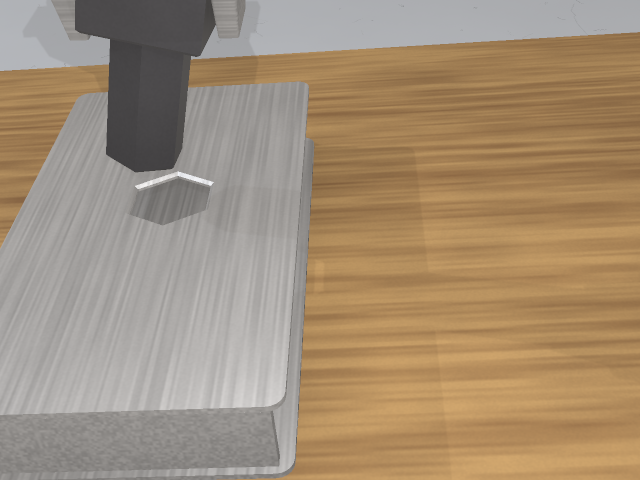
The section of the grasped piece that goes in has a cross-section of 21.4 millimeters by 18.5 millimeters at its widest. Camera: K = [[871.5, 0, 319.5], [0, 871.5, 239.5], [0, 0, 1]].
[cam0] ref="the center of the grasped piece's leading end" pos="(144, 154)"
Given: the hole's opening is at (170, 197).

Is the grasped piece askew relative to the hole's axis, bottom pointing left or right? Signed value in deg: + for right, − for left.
-14
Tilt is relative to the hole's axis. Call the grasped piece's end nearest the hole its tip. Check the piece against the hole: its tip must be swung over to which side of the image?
Right
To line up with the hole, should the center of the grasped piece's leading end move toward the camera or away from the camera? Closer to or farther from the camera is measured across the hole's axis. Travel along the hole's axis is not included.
Toward
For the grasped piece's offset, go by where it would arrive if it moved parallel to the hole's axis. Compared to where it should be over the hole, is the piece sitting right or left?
left
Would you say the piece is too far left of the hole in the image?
Yes
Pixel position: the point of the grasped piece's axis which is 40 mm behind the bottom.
(153, 18)
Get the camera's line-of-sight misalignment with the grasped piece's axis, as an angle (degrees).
58°
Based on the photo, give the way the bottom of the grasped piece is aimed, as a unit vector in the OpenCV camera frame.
[-0.17, 0.79, 0.59]
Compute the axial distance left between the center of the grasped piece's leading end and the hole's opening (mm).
14.5 mm
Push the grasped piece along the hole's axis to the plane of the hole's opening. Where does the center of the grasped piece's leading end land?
(154, 197)
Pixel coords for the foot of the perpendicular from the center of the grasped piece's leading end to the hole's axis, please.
(161, 154)
